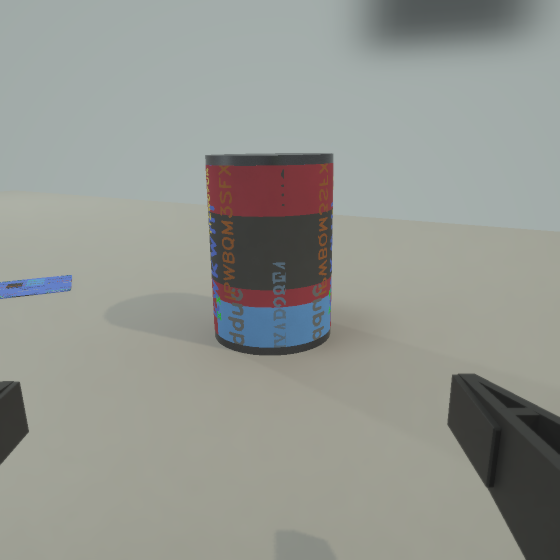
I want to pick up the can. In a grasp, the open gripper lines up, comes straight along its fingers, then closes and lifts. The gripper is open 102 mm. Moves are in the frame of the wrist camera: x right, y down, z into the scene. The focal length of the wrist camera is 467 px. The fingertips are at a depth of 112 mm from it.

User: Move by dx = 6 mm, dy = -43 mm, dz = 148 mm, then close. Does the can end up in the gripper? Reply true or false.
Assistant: false

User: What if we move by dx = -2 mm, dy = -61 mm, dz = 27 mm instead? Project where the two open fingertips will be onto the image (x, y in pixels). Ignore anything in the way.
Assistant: (67, 175) and (409, 170)
